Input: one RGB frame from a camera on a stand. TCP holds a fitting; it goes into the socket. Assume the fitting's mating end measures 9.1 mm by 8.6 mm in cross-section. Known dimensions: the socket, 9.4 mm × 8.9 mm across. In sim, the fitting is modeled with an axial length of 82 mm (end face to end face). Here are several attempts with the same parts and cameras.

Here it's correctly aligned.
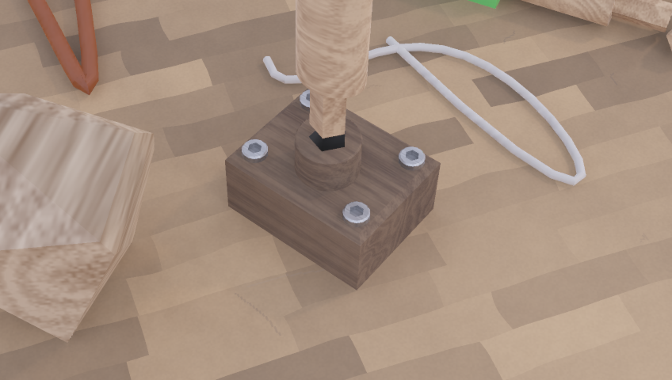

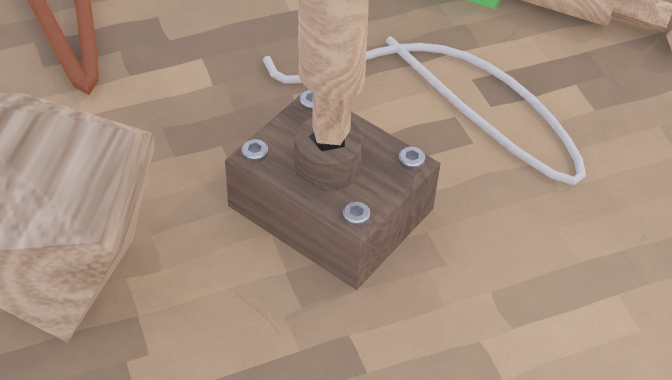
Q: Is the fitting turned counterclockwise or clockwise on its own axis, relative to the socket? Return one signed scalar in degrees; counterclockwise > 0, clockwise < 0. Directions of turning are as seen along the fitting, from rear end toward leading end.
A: -23
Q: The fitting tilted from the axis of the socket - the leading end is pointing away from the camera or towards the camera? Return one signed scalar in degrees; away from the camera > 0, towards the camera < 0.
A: -7
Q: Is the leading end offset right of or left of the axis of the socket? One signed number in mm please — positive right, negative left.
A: 0
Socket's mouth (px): [328, 137]
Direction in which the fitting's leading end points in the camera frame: [-0.01, 0.73, 0.69]

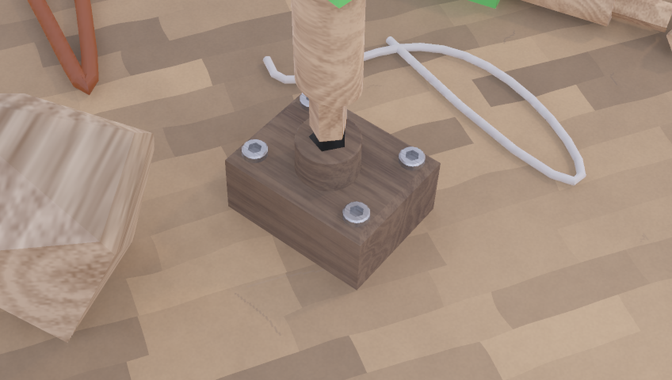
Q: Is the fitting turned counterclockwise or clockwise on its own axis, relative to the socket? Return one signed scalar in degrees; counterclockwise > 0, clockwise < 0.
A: -9
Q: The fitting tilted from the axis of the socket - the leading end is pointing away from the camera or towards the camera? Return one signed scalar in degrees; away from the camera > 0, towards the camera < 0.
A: +3
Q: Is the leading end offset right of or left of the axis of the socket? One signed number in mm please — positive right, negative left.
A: 0
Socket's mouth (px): [328, 137]
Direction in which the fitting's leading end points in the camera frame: [0.00, 0.61, 0.79]

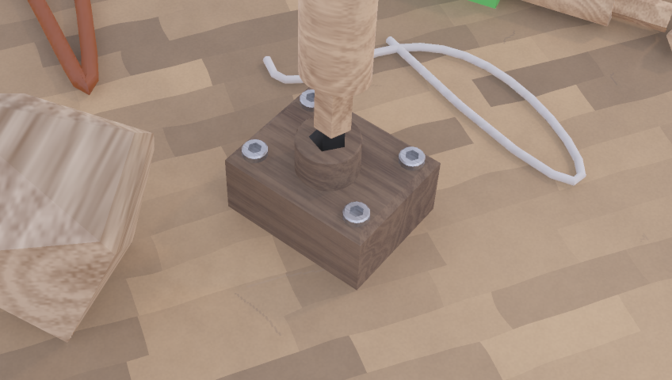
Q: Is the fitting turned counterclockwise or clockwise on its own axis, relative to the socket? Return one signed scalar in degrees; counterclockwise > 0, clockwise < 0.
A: +15
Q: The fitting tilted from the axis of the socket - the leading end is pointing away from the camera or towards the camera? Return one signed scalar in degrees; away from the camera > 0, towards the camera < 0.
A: 0
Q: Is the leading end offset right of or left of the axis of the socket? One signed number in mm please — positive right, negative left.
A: +1
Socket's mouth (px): [328, 137]
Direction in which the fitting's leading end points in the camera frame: [-0.03, 0.64, 0.77]

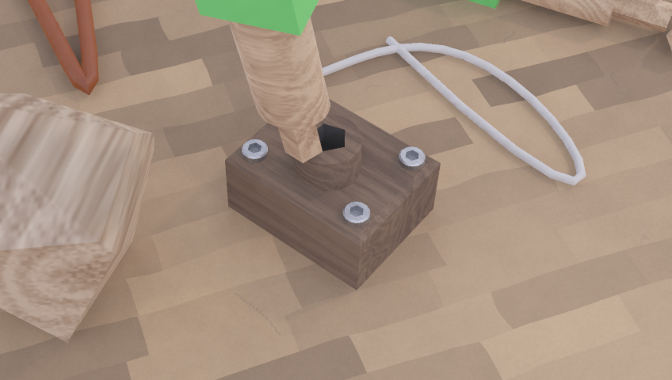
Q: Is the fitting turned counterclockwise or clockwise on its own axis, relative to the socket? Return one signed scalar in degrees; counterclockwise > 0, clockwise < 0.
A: +16
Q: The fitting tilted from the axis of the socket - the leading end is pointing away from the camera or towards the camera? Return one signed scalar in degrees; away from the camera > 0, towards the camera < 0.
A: +6
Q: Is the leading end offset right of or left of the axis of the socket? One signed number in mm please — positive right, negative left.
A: -6
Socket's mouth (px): [328, 137]
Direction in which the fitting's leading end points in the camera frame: [0.14, 0.55, 0.82]

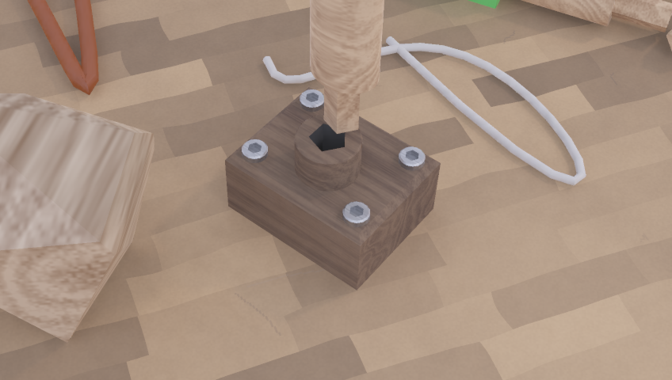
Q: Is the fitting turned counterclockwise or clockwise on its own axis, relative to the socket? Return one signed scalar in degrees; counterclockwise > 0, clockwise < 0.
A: 0
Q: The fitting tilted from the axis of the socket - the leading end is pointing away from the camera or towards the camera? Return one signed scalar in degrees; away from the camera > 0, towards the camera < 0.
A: -1
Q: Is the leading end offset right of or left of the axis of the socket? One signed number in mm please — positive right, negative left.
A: +3
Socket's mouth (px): [328, 137]
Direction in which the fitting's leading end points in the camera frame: [-0.01, 0.65, 0.76]

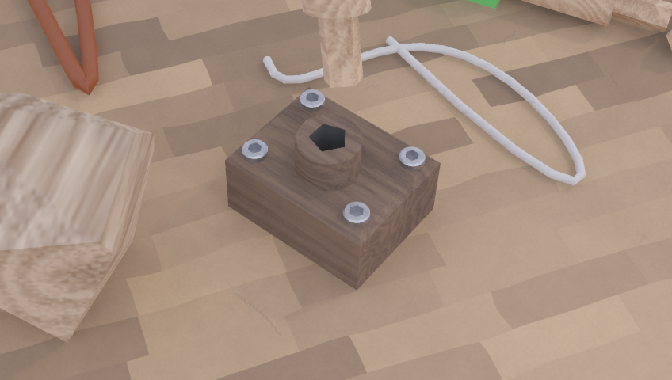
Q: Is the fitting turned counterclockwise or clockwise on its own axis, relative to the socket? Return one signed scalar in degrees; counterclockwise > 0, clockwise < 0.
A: -17
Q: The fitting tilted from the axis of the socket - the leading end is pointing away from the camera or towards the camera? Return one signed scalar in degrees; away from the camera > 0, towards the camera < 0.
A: -25
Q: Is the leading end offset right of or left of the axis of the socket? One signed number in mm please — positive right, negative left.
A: +3
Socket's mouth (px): [328, 137]
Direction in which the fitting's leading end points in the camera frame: [0.10, 0.90, 0.42]

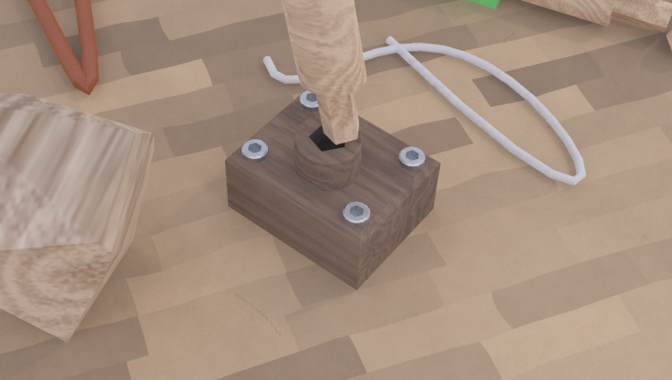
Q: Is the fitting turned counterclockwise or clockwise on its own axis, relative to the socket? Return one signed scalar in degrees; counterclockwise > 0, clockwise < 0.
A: -3
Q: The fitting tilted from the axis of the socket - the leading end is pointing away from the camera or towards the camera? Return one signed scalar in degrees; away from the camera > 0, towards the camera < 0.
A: -8
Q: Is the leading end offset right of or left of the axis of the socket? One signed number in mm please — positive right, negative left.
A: +4
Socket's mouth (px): [328, 137]
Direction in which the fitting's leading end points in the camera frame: [0.16, 0.74, 0.66]
